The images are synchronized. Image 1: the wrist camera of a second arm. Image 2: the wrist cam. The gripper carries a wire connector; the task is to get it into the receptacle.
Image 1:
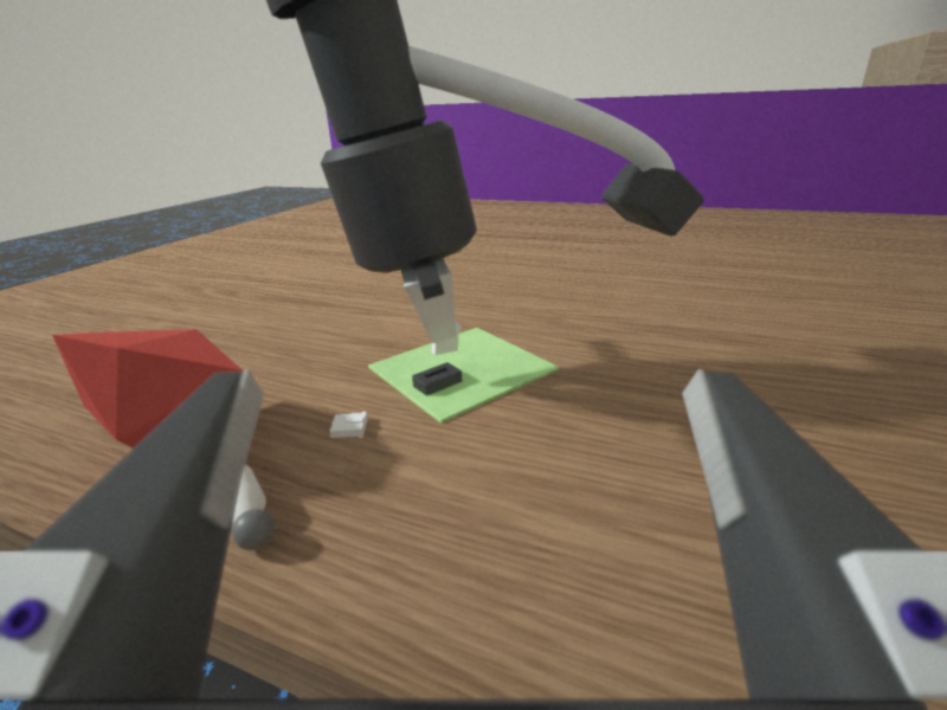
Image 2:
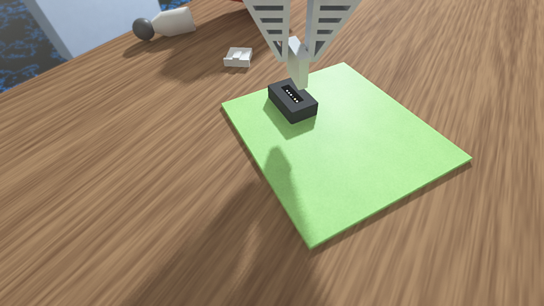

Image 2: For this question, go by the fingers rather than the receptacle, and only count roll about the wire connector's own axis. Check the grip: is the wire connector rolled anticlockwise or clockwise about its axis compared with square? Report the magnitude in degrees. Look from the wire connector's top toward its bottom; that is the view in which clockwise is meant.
anticlockwise, 19 degrees
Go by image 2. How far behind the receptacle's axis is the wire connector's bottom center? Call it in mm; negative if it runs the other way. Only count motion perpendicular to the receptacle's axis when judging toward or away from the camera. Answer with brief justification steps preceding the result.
Image 2: bottom at (296, 79), receptacle at (292, 93)
Image 1: bottom at (445, 351), receptacle at (436, 372)
Let g be the gap along the axis, d the offset away from image 2's camera, and s the offset to the right in image 2
s ≈ 2.0 mm
In image 2 it looks 6.4 mm out along the axis: 0.8 g + 0.6 d - 0.01 s = 6.4
In image 1 it looks 5.6 mm across the axis (right is positive): -1.0 d = 5.6
Solving: g = 12.2 mm, d = -5.6 mm
Answer: -5.6
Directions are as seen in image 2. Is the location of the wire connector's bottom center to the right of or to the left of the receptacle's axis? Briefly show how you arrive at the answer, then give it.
Bottom at (296, 79), receptacle at (292, 93)
Gap along the axis ≈ 12.3 mm
Pushed straight in, it lands at (295, 100)
Its miss has a component of 4.1 px to the right
Scale that way ≈ 2.01 px/mm
Offset = 4.1 / 2.01 = 2.0 mm
Answer: right
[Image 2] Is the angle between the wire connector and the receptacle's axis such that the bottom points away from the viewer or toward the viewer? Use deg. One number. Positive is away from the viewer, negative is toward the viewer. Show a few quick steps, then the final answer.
If it were straight, the wire connector would be seen about 56° from end-on
It's seen about 50° from end-on
Its top leans 56 - 50 = 6° toward the viewer, so its bottom points away from the viewer
Answer: 6
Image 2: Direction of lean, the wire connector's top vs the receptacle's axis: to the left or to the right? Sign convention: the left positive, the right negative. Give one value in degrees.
2
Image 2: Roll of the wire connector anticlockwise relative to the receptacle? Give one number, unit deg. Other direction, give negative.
-9
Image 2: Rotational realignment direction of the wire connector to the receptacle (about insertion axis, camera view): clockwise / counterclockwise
counterclockwise
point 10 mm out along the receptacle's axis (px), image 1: (435, 357)
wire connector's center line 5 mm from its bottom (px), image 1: (445, 343)
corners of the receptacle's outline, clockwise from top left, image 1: (423, 375), (445, 367), (450, 370), (428, 378)
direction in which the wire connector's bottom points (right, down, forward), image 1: [-0.06, 0.88, 0.46]
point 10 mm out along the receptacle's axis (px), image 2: (292, 76)
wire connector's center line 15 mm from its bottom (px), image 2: (297, 49)
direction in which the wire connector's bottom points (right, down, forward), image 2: [0.07, 0.57, 0.82]
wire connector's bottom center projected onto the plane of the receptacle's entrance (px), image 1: (446, 370)
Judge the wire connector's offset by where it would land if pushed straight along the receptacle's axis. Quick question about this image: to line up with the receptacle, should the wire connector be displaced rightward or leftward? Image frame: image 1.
It should be displaced leftward.
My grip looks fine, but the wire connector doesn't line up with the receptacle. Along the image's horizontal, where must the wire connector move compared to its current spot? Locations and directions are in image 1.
To the left of it.
